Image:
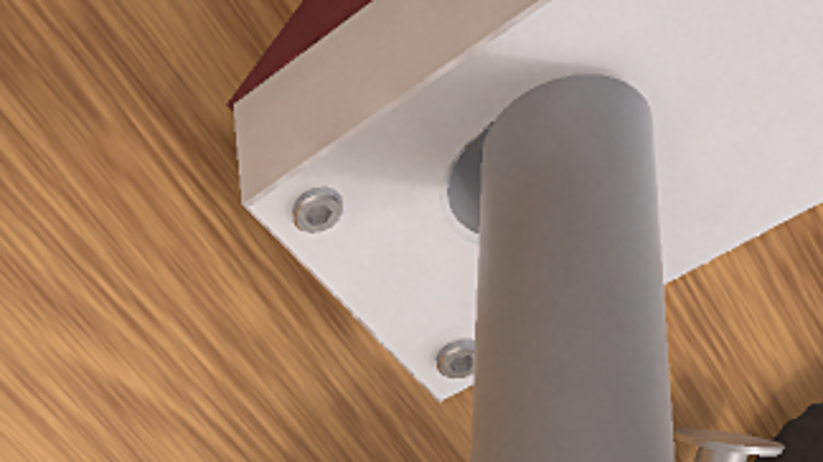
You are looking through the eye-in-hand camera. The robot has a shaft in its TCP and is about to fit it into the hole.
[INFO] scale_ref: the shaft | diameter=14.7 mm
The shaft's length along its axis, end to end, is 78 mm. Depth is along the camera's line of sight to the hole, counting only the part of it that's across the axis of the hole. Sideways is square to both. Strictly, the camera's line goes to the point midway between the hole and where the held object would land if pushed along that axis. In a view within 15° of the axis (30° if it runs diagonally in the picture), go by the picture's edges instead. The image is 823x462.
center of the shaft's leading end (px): (565, 142)
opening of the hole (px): (537, 177)
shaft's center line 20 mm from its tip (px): (566, 265)
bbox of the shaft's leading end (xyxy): [482, 74, 653, 204]
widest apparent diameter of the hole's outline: 193 px
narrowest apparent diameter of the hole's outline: 124 px
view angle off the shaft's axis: 34 degrees
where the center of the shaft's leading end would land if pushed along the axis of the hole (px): (563, 134)
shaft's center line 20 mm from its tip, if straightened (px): (603, 267)
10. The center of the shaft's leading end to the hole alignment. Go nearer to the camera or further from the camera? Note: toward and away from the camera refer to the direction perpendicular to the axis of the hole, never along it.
further
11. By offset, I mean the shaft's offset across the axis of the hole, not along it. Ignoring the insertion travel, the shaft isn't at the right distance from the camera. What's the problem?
It's too close to the camera.
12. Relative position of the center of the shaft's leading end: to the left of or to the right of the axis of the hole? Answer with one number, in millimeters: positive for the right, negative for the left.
+3.1
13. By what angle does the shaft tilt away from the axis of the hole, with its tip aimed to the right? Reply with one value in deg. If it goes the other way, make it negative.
+8
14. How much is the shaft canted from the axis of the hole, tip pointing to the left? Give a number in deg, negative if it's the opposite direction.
-8
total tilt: 9 degrees
